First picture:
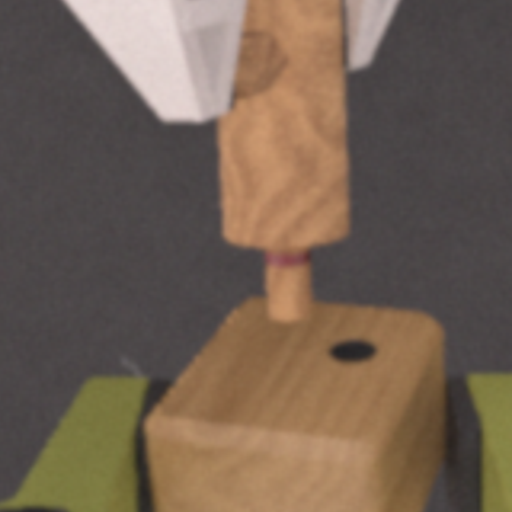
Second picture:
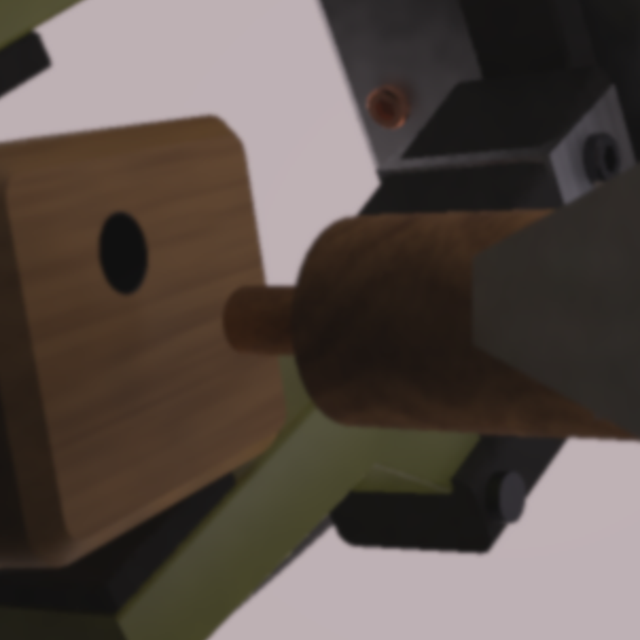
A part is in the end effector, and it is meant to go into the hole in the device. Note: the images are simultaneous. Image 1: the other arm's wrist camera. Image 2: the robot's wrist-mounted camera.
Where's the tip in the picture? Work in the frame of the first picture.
[290, 314]
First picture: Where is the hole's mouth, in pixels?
[353, 351]
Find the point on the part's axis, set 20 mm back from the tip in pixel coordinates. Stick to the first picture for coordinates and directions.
[281, 115]
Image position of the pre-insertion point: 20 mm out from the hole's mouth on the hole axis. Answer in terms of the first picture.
[342, 166]
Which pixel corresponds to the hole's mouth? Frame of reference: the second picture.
[123, 253]
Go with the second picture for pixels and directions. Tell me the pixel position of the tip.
[244, 320]
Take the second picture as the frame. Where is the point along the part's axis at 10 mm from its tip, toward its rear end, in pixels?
[379, 321]
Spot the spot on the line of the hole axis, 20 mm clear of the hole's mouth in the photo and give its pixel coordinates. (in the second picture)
[431, 224]
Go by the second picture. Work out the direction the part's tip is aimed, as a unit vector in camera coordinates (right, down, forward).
[-0.86, 0.00, 0.51]
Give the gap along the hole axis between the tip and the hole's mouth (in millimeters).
5.3
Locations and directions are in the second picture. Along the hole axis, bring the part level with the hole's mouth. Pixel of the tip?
[170, 325]
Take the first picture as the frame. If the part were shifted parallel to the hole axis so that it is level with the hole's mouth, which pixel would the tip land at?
[294, 362]
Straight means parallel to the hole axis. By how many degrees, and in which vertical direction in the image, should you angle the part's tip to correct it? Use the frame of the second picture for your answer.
3° down
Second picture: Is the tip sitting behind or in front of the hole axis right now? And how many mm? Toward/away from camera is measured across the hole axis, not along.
4.2 mm behind
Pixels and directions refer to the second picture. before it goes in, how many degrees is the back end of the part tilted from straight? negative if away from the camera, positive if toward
+10°
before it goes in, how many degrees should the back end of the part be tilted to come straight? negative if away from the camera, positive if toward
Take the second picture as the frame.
-10°
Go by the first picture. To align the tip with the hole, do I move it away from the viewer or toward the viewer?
away
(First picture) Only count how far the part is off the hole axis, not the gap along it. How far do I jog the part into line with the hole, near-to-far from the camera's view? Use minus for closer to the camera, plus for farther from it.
+1.6 mm
